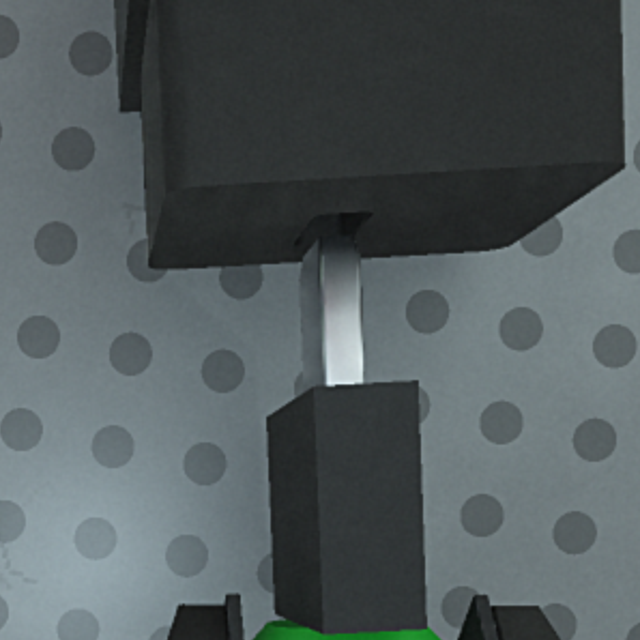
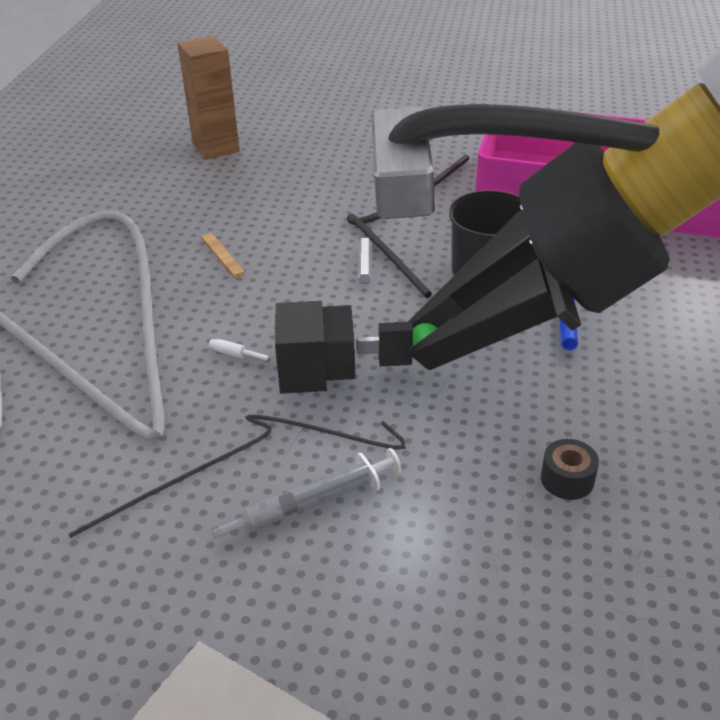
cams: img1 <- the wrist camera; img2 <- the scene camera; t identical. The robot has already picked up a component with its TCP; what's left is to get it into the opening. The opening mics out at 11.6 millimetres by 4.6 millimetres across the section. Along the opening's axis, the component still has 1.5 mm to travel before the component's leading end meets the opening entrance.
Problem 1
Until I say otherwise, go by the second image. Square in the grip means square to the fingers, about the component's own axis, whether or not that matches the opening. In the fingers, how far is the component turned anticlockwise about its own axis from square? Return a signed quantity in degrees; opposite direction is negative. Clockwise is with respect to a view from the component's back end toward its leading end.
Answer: 0
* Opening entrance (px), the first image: (331, 230)
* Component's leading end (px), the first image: (327, 247)
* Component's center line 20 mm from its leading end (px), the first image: (336, 480)
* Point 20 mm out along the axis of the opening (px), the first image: (340, 463)
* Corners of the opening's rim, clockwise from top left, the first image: (316, 215), (373, 211), (344, 243), (294, 246)
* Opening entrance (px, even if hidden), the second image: (353, 346)
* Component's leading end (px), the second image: (356, 346)
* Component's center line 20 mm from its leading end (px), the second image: (390, 344)
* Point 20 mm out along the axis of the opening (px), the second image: (388, 344)
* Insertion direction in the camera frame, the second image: [-1.00, 0.05, -0.04]
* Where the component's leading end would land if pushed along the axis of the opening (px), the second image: (353, 346)
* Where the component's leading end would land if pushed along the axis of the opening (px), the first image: (326, 229)
